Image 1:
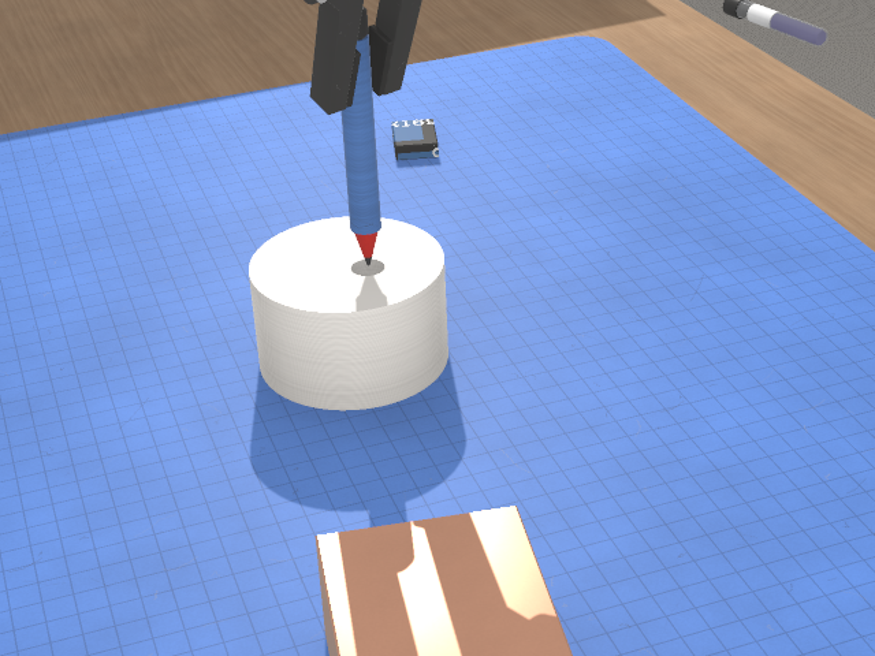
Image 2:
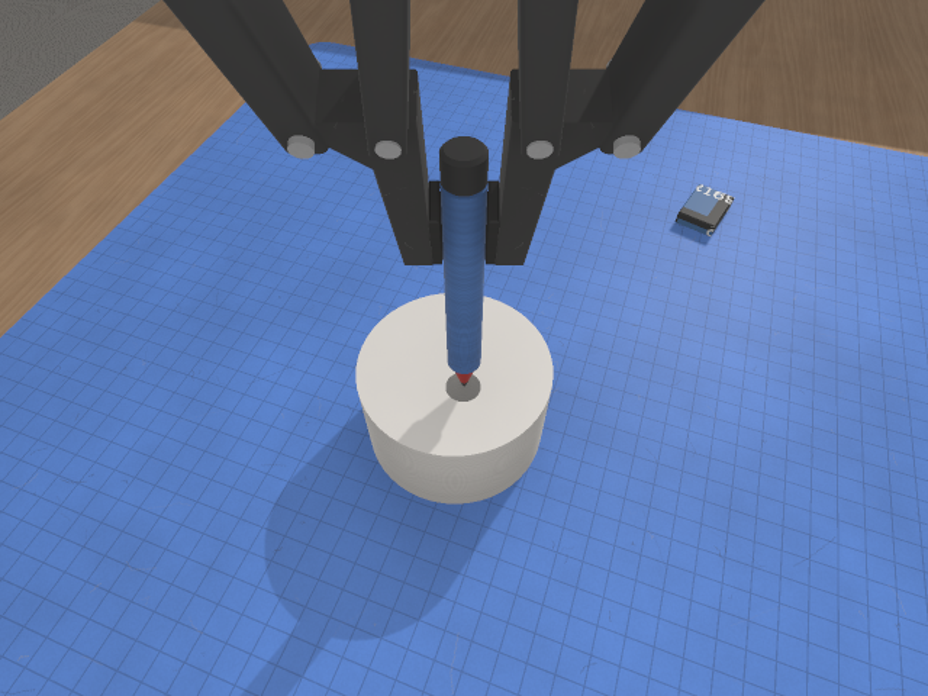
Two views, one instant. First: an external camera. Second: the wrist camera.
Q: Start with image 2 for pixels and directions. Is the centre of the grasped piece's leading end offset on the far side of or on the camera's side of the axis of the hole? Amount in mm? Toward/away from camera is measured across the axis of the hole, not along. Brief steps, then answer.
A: Image 2: lower end at (464, 385), hole at (463, 386)
Image 1: lower end at (368, 264), hole at (367, 267)
Let g be the gap along the axis, d the offset away from image 2's camera, and s the offset to the right in image 2
s ≈ 0.4 mm
In image 2 it looks 0.5 mm out along the axis: 0.54 g + 0.84 d = 0.5
In image 1 it looks 1.0 mm out along the axis: 0.87 g + 0.4 d + 0.29 s = 1.0
Solving: g = 1.1 mm, d = -0.1 mm
Final answer: Camera's side, 0.1 mm
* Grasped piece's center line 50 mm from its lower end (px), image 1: (359, 138)
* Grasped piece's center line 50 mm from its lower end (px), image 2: (464, 290)
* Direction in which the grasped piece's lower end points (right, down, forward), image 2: [0.00, 0.59, 0.81]
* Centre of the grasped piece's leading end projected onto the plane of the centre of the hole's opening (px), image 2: (464, 386)
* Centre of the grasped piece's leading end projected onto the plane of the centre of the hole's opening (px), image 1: (368, 267)
